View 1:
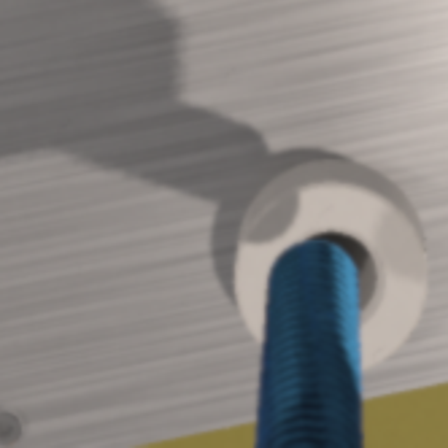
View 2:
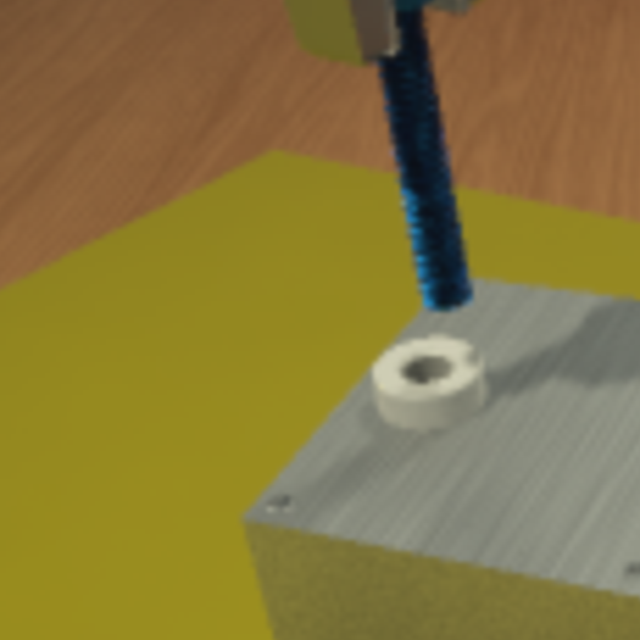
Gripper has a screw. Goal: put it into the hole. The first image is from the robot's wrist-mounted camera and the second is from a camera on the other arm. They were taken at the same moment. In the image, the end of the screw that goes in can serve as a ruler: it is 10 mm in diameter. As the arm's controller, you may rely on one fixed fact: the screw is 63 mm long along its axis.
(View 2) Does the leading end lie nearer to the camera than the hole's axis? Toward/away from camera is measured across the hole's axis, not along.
yes

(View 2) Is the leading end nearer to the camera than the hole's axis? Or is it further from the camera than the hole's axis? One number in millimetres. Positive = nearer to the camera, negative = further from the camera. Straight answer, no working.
2.6

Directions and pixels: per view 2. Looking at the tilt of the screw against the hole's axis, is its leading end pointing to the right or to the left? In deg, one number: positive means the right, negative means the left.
2

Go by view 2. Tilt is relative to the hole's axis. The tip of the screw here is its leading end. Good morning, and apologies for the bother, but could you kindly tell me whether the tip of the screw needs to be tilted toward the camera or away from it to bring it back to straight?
Away

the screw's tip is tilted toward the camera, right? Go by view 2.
yes
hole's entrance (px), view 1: (331, 280)
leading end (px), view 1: (312, 282)
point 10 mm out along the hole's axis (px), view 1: (330, 319)
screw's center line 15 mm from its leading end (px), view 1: (311, 353)
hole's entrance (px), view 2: (427, 365)
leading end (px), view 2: (448, 300)
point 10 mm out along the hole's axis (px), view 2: (420, 321)
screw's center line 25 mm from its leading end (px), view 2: (425, 175)
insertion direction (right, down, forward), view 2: [0.08, 0.74, 0.66]
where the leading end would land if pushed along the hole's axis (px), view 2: (457, 368)
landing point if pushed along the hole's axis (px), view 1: (314, 227)

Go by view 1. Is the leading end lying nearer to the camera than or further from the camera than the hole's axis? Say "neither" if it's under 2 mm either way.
nearer

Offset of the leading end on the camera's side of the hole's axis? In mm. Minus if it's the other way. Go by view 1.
6.1
